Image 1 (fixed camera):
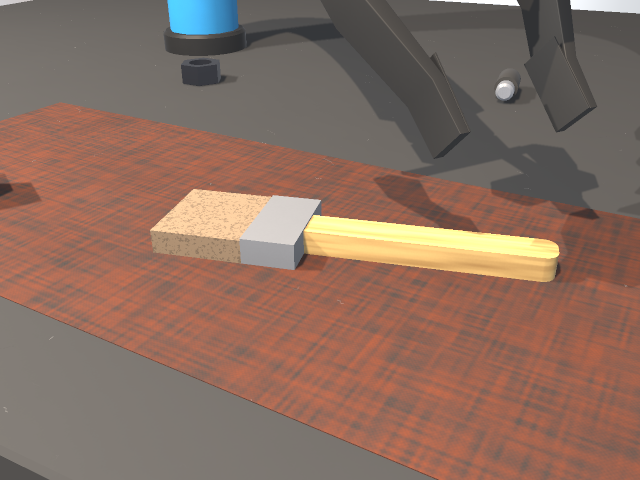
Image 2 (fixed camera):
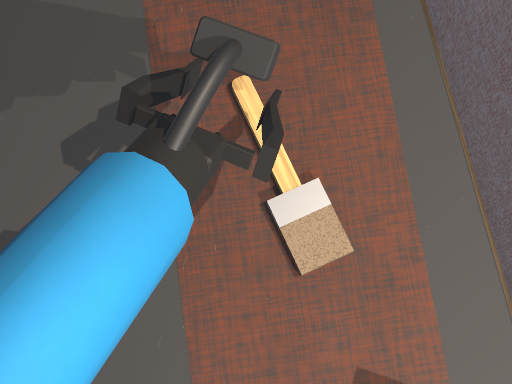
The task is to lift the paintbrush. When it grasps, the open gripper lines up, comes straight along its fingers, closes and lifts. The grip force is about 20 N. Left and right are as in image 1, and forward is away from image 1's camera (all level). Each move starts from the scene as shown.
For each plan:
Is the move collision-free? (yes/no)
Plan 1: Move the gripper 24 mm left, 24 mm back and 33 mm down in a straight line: yes
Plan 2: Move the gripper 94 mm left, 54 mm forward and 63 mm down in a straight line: no
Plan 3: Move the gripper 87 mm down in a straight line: no
